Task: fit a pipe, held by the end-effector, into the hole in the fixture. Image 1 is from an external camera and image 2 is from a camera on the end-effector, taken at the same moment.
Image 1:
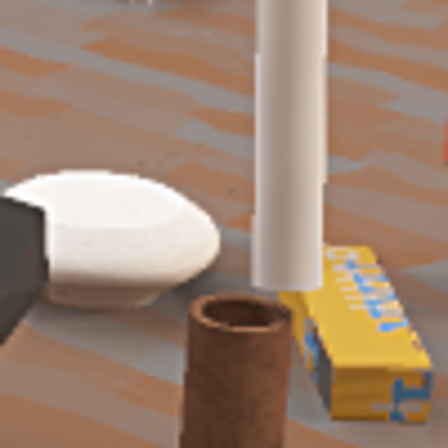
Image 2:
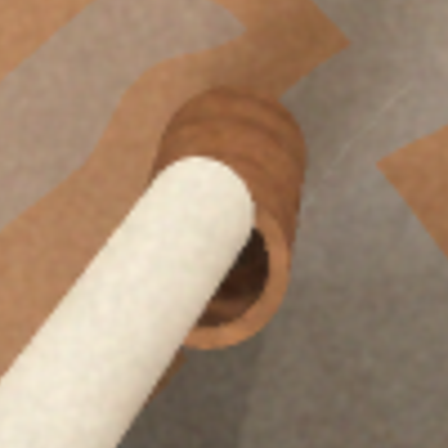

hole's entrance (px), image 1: (241, 312)
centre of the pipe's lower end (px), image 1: (287, 284)
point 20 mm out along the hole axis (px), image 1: (251, 186)
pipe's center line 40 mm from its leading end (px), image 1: (291, 20)
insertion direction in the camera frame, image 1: [-0.03, 0.94, 0.33]
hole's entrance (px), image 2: (206, 266)
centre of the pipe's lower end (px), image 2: (200, 211)
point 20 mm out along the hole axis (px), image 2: (186, 352)
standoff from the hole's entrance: 4 mm
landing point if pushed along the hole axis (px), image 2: (204, 195)
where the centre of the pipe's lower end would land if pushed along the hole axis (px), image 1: (285, 310)

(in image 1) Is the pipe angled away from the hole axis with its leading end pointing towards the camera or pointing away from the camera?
towards

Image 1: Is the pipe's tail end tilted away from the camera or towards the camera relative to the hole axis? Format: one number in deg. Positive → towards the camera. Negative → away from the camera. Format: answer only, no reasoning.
-9

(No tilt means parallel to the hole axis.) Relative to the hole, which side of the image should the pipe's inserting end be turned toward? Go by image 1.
Left

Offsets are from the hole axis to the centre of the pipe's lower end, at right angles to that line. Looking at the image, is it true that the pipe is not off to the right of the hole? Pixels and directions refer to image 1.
No

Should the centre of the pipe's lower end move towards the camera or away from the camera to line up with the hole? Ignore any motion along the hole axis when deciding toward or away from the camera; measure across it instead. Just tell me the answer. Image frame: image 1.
towards
